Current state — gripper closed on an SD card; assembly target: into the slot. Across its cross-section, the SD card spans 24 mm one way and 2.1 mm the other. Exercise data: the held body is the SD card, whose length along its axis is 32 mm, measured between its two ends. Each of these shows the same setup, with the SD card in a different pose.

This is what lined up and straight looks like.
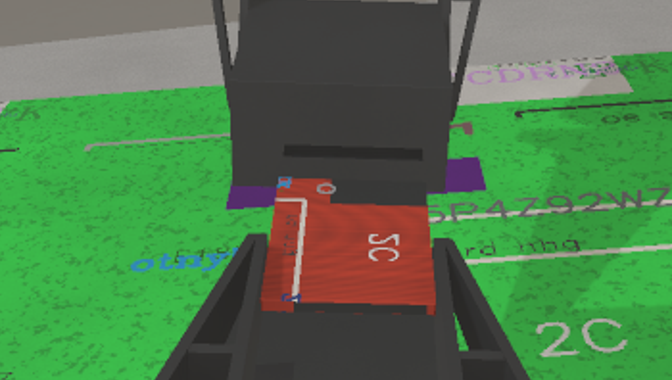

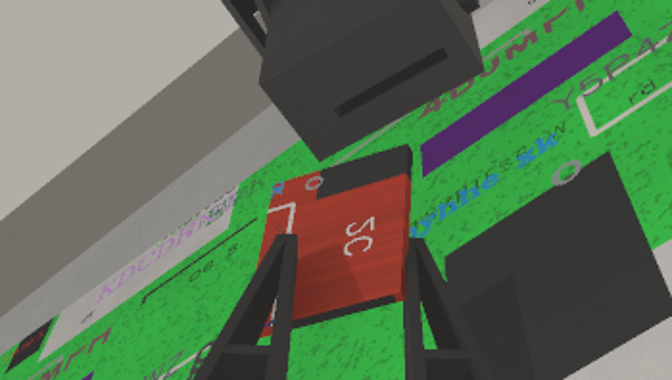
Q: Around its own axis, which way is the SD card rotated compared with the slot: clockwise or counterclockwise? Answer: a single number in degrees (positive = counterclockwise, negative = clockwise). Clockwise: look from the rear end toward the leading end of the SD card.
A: -8
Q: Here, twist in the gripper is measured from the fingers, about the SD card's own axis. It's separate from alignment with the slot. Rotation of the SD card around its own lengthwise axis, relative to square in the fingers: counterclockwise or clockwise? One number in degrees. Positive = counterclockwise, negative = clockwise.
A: 26
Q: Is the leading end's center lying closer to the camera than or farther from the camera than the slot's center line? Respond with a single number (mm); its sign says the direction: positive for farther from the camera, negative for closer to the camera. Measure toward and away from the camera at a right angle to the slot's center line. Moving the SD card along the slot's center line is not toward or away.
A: -1
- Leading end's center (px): (342, 168)
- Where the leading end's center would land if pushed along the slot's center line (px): (343, 80)
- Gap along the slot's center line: 31 mm

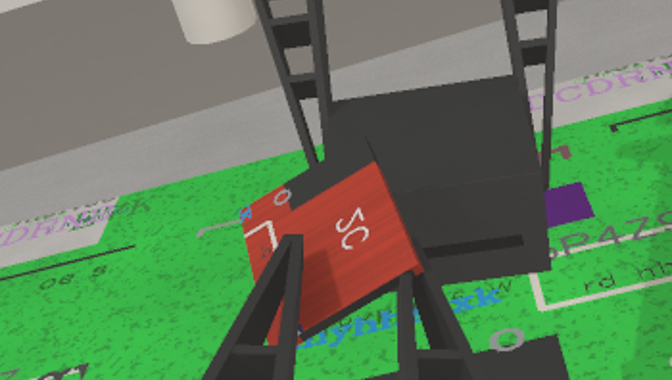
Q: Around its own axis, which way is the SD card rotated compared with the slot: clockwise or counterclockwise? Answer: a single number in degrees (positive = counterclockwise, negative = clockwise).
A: 20
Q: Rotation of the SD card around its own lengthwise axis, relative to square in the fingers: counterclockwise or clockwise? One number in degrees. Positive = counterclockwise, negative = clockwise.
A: 31
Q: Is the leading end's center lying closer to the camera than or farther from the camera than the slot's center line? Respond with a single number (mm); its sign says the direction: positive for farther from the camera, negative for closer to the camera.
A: -17
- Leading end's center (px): (304, 176)
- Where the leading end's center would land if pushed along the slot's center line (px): (305, 165)
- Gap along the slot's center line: 3 mm

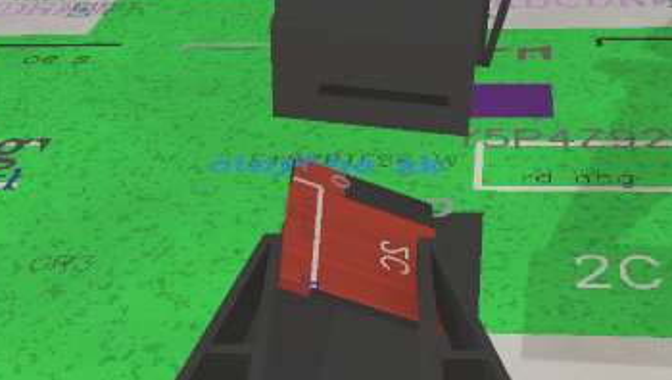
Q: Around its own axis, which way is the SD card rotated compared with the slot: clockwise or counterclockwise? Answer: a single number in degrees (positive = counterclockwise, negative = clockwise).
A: -21
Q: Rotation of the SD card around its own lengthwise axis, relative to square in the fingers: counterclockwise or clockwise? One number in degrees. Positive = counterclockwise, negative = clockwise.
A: -21
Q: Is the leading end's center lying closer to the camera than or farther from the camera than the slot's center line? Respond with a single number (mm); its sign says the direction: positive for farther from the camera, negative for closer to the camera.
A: 0
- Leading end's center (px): (362, 184)
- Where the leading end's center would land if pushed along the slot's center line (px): (383, 95)
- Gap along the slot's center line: 27 mm

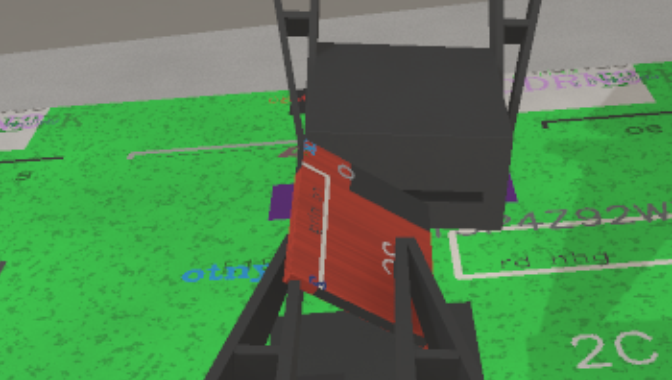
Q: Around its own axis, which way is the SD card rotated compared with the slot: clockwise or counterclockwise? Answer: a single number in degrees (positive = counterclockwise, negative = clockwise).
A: -31
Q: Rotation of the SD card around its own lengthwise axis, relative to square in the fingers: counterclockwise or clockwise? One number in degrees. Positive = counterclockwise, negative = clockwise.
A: -31
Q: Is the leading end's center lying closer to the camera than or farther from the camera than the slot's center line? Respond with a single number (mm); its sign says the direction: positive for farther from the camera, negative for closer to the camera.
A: -17
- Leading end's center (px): (364, 176)
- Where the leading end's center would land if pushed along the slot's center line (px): (365, 119)
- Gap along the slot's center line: 19 mm

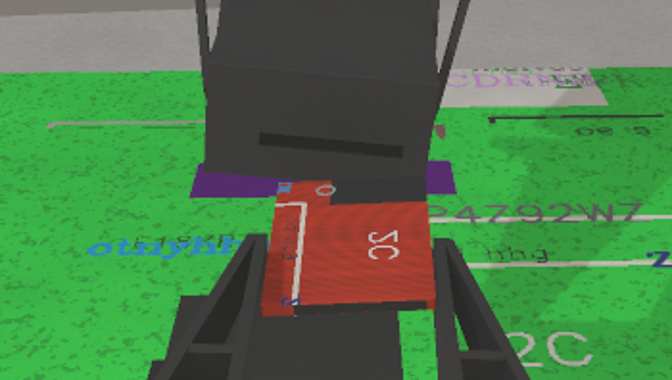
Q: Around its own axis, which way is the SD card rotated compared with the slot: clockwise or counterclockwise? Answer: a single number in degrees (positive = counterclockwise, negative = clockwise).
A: 9
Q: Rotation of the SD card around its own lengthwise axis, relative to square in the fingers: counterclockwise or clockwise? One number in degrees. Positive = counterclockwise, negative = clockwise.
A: 5
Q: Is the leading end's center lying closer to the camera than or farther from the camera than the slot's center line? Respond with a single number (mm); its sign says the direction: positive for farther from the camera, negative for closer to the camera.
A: 4
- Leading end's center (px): (352, 184)
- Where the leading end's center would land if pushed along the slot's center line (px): (352, 166)
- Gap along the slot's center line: 6 mm

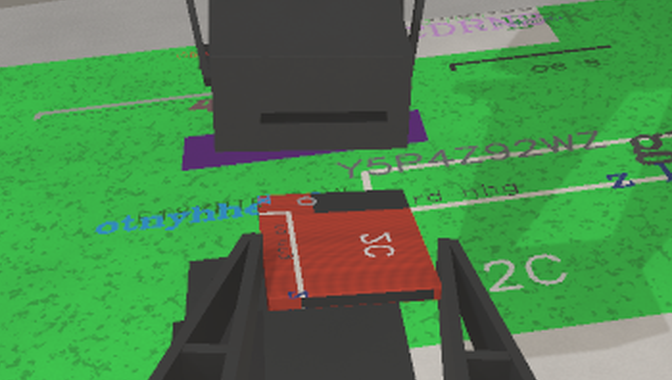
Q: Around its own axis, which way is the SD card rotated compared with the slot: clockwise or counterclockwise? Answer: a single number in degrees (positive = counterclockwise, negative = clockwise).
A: 0
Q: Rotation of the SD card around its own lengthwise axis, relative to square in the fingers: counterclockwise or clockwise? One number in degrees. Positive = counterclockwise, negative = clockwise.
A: 1
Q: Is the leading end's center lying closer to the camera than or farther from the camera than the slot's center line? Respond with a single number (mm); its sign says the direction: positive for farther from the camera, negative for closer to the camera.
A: -3
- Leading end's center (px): (330, 197)
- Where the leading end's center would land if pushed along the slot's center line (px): (321, 105)
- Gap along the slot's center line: 30 mm

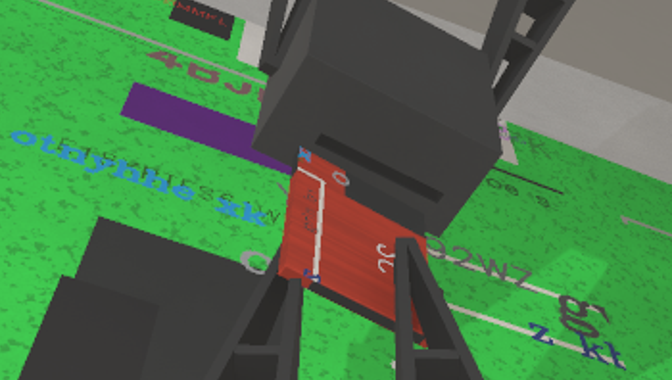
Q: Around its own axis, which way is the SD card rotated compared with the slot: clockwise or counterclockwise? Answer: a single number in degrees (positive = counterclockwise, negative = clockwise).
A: -3
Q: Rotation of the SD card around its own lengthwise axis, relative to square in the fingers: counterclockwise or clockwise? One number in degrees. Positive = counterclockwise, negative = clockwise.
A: -31
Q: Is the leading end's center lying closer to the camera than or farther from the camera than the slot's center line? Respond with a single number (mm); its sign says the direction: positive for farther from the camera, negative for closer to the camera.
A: -2
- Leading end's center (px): (359, 184)
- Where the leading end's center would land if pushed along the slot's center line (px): (361, 160)
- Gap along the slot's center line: 7 mm
